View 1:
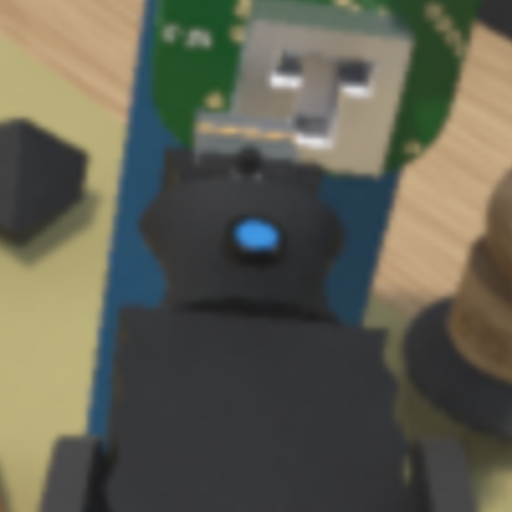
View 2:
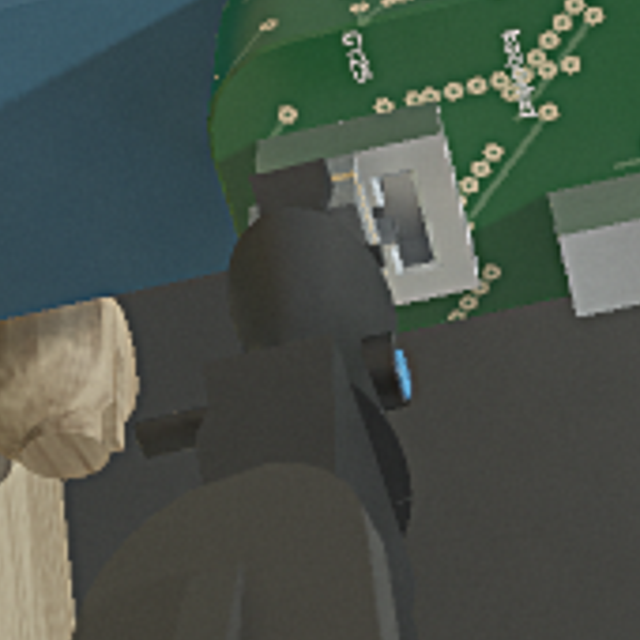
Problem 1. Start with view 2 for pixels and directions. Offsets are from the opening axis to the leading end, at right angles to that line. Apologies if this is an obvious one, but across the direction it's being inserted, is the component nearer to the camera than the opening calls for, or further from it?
nearer

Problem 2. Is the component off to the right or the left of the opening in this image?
The left

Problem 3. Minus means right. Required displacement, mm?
-5.4 mm
